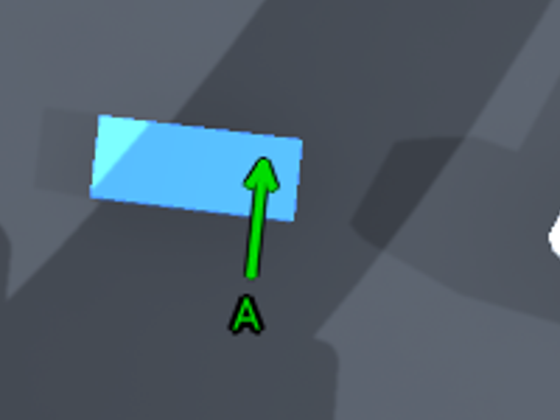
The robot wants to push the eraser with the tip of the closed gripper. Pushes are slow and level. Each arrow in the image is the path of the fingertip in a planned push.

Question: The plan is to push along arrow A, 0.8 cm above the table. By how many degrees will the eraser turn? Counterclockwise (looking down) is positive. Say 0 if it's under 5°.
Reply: 31

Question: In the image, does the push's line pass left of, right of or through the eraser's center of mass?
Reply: Right of it

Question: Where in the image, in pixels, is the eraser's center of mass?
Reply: [195, 169]

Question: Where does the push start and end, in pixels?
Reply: From [251, 274] to [263, 163]
